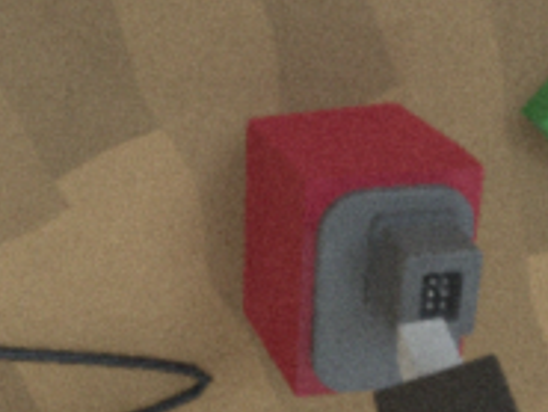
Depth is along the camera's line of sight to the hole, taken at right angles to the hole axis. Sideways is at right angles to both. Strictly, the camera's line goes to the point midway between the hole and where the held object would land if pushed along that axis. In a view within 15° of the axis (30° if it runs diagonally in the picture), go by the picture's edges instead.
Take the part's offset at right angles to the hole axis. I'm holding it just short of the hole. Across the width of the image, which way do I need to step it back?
To the right.

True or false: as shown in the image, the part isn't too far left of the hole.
False

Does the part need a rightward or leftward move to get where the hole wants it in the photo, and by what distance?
Rightward, 7.3 mm

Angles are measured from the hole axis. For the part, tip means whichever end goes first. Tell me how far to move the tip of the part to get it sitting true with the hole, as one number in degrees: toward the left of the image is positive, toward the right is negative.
8°

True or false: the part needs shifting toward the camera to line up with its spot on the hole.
False

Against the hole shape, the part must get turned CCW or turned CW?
CW

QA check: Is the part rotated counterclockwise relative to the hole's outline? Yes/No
Yes

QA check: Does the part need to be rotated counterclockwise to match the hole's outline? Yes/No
No
